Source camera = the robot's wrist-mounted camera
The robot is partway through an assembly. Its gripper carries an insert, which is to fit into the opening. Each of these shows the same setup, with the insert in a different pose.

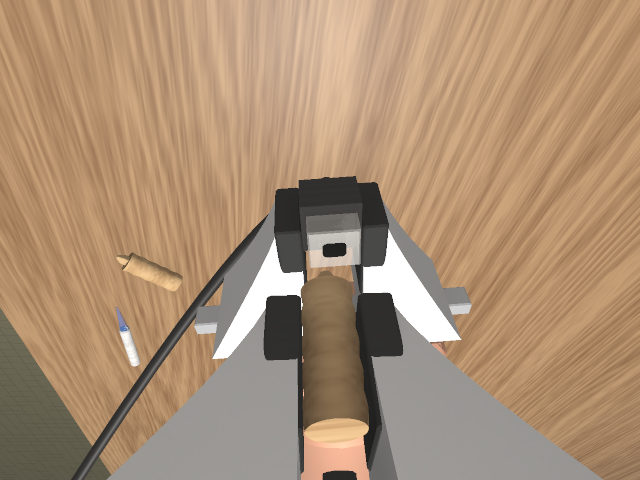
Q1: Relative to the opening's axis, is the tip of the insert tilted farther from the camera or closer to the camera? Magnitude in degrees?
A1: closer, 3°

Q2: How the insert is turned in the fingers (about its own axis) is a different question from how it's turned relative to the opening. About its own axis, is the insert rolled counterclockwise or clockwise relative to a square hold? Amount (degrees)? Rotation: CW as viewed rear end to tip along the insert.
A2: counterclockwise, 9°

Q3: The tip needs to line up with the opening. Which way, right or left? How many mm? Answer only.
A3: right, 3 mm

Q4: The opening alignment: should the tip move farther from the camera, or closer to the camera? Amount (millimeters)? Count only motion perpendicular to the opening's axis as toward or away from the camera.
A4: closer, 5 mm

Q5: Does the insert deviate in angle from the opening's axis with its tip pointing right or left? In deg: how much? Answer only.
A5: right, 1°

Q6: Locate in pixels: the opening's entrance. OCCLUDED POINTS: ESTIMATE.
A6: [334, 250]

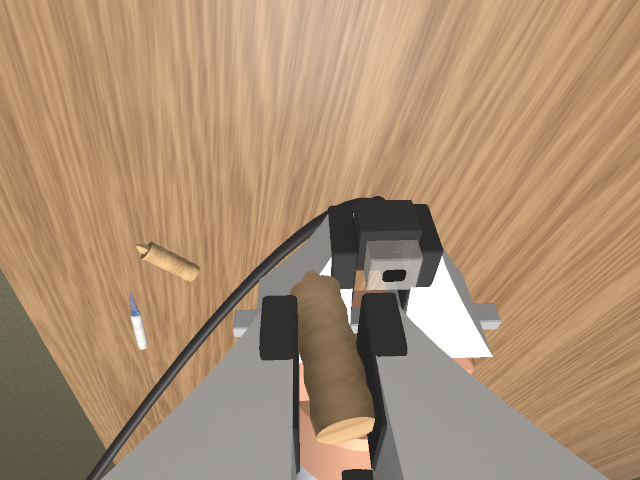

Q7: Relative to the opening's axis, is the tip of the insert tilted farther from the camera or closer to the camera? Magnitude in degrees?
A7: closer, 3°

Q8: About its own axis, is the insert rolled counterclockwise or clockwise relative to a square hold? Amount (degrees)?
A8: counterclockwise, 23°

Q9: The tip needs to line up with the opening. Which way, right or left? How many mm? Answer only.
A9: right, 21 mm

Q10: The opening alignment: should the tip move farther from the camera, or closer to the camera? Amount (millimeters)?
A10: farther, 6 mm

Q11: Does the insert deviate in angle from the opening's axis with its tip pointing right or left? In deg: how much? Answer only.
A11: left, 8°

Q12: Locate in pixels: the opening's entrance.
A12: [394, 275]

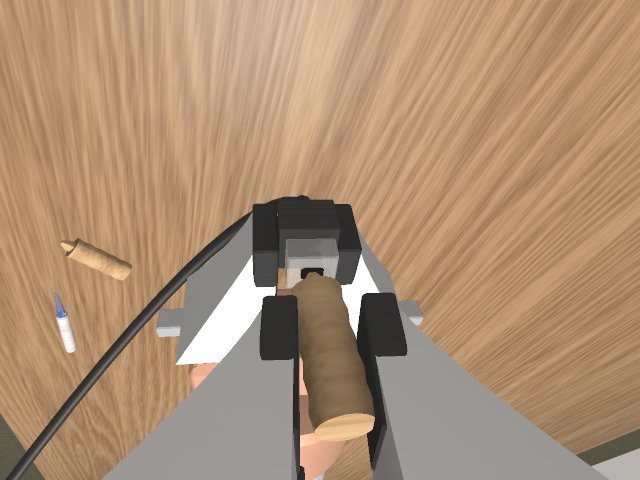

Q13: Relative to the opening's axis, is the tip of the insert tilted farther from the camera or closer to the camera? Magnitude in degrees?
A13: farther, 1°

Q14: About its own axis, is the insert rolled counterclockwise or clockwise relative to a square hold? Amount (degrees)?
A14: clockwise, 6°

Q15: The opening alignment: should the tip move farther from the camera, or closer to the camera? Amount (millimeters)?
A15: farther, 3 mm

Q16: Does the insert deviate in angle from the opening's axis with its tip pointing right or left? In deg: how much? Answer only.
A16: left, 3°

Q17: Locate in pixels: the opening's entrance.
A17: [312, 273]

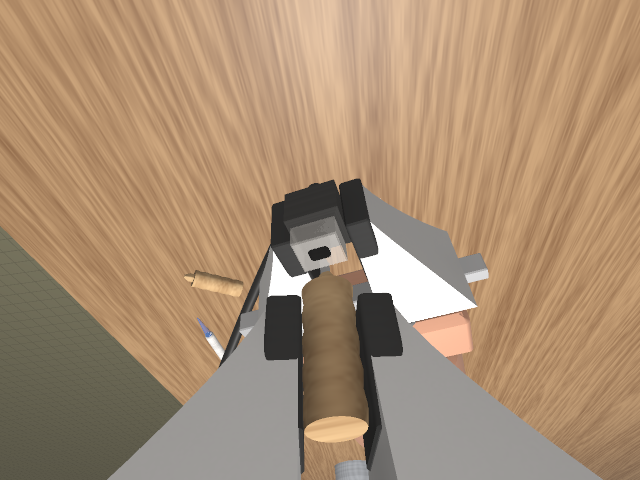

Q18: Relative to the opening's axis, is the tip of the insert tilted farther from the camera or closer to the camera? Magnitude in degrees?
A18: farther, 1°

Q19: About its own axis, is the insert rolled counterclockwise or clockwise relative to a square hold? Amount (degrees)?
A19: counterclockwise, 19°

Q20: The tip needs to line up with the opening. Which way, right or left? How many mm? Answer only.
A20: left, 1 mm

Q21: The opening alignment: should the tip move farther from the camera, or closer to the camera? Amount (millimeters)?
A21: farther, 3 mm

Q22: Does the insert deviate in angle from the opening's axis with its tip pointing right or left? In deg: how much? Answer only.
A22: 0°

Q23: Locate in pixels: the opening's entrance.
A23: [319, 253]

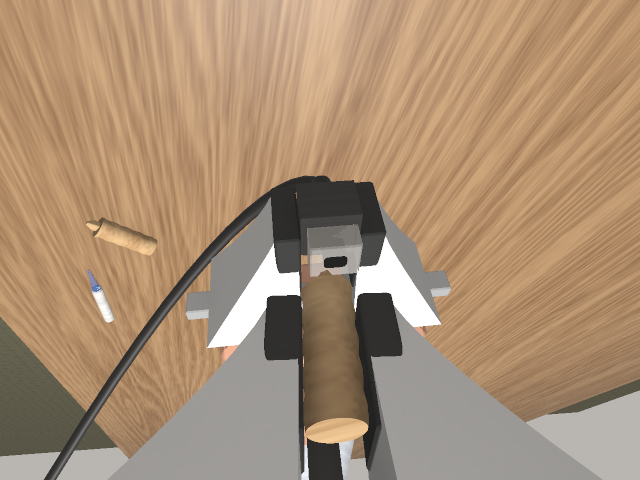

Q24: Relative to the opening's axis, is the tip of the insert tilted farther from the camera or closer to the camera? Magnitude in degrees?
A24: farther, 8°

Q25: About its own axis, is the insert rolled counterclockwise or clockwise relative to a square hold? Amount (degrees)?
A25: counterclockwise, 30°

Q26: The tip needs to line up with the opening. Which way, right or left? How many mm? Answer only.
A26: right, 3 mm

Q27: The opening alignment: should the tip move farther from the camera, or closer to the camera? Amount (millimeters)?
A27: 0 mm

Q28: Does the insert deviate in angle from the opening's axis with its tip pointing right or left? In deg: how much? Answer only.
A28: right, 3°

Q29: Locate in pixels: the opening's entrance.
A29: [335, 262]

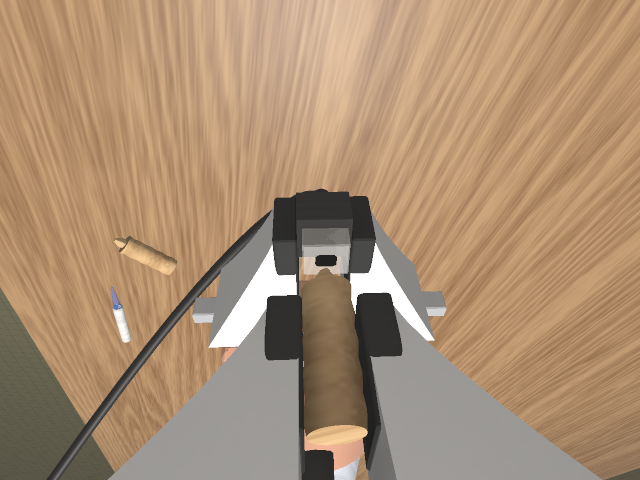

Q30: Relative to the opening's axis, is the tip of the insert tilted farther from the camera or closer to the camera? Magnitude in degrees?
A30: closer, 4°

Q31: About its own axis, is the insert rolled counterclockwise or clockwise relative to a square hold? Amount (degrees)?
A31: counterclockwise, 32°

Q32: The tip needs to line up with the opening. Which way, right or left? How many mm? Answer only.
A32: right, 1 mm

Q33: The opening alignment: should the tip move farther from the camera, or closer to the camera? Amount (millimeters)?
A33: farther, 6 mm

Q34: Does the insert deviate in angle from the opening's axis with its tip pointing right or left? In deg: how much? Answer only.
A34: 0°

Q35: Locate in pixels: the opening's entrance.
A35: [326, 260]

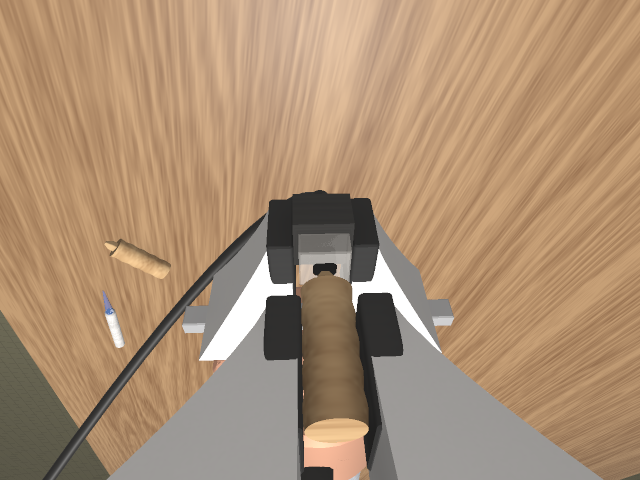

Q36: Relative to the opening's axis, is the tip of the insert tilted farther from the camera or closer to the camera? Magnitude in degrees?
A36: 0°

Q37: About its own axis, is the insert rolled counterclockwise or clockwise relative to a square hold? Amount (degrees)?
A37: 0°

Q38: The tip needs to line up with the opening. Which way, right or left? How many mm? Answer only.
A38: 0 mm

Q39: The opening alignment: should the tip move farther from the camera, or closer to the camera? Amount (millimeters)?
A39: 0 mm

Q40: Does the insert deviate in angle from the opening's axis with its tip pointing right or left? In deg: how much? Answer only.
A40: 0°

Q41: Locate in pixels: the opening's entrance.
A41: [324, 269]

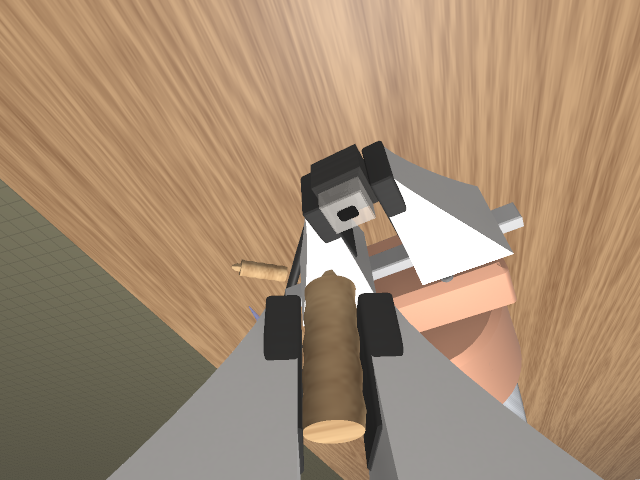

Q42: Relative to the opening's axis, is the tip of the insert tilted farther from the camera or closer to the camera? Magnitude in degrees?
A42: closer, 1°

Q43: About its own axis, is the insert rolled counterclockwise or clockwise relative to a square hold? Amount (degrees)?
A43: counterclockwise, 26°

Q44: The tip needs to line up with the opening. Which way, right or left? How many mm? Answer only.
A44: right, 6 mm

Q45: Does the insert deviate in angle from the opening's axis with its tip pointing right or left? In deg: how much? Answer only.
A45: right, 2°

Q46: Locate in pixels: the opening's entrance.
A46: [347, 213]
